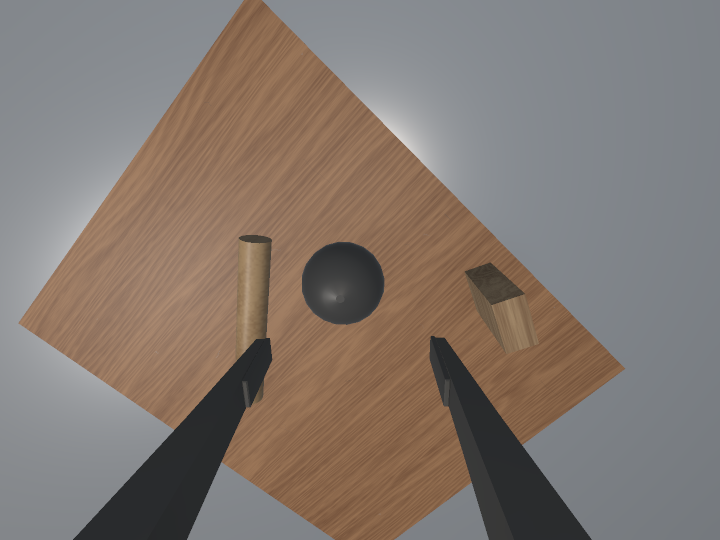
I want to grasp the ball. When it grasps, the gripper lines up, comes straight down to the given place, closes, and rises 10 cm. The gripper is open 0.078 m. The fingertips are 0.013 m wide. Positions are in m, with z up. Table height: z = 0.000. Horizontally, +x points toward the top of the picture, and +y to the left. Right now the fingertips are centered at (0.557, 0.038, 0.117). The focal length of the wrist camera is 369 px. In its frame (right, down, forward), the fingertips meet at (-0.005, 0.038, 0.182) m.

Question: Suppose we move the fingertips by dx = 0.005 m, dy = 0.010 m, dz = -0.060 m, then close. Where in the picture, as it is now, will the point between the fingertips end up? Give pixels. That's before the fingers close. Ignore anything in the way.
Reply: (338, 293)

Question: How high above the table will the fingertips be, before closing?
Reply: 0.056 m

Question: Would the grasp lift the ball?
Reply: No
